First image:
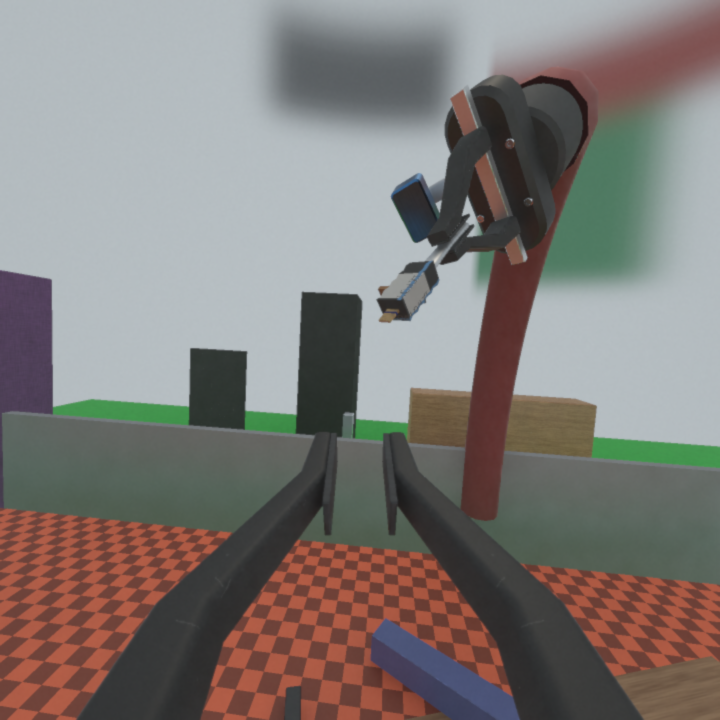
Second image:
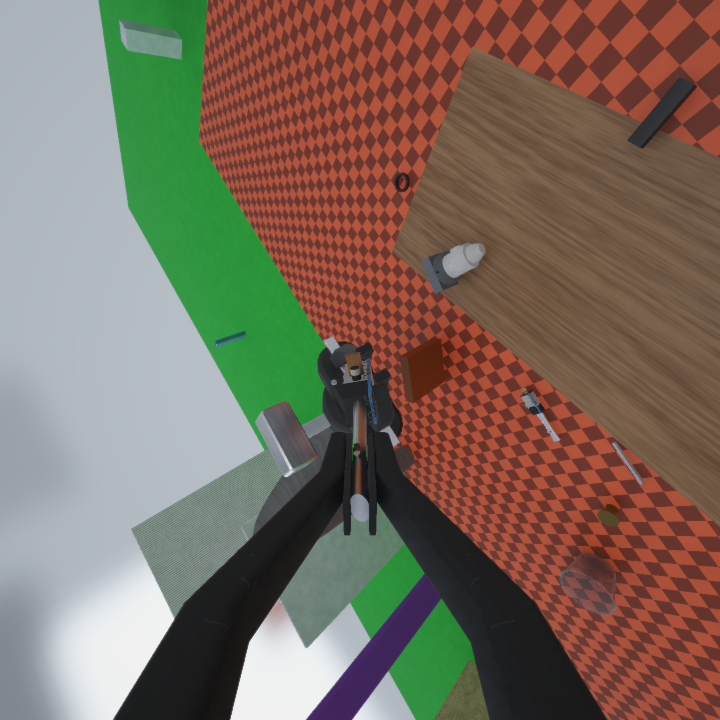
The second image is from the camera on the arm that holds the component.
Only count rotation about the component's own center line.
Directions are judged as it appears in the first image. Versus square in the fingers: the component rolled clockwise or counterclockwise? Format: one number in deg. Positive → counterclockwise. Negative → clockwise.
-10
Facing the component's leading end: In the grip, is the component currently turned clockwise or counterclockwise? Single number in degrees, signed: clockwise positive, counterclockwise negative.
10
